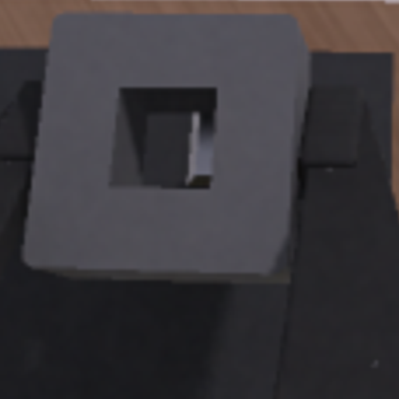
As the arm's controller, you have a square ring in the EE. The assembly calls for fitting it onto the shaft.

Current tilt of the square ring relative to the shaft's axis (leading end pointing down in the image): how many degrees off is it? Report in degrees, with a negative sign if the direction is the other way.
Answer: 0
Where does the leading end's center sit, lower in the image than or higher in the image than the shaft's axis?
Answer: lower
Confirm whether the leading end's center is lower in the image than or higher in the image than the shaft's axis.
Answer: lower
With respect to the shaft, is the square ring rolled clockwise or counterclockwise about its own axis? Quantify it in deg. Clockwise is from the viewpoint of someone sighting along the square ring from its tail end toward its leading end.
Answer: 0°
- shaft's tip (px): [231, 141]
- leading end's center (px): [189, 159]
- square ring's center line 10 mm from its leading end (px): [172, 144]
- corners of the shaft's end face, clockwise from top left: [200, 108], [266, 109], [262, 176], [194, 175]
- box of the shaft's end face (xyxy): [194, 108, 266, 176]
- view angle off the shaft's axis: 15°
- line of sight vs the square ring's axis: 17°
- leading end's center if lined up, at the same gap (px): [229, 140]
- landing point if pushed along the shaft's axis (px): [190, 161]
